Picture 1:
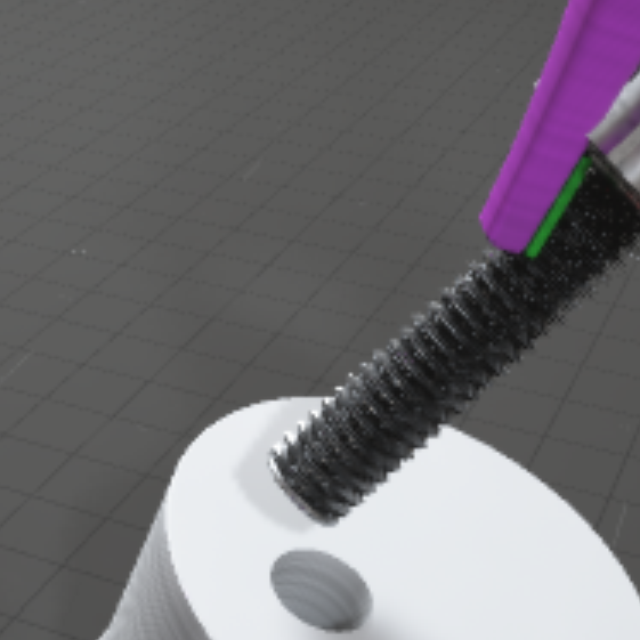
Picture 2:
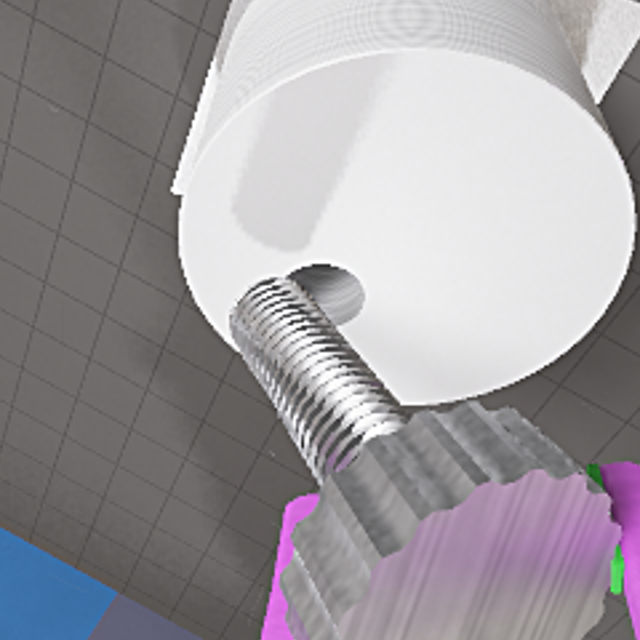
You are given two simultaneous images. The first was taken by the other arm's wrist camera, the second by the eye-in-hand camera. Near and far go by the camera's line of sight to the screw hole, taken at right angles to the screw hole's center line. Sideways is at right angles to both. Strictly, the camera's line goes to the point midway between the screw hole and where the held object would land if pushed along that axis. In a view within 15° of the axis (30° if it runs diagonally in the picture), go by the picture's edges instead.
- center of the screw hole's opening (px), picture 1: (322, 589)
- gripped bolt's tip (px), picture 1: (299, 490)
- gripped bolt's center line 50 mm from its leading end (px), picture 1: (562, 252)
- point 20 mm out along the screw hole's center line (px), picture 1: (374, 500)
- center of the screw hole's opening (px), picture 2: (321, 297)
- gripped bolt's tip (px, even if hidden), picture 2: (269, 314)
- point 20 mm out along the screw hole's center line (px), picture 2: (316, 372)
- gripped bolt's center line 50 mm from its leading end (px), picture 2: (388, 481)
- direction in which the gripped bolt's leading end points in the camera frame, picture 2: [-0.46, -0.34, 0.82]
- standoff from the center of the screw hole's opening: 12.2 mm
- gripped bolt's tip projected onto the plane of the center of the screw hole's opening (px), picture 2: (275, 271)
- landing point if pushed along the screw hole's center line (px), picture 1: (271, 544)

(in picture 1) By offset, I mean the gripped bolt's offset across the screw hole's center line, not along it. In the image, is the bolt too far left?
Yes

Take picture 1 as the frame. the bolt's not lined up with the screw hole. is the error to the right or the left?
to the left

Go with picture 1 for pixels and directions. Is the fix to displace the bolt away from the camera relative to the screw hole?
No

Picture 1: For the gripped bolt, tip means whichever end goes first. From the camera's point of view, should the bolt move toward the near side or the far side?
Toward the near side.

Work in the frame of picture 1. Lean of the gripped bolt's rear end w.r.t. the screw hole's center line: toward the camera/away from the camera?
away

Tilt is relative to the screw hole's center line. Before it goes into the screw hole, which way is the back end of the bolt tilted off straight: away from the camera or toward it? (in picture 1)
The back end is tilted 21° away from the camera.

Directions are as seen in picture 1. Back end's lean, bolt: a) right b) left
a

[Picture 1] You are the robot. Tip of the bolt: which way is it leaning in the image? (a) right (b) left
b
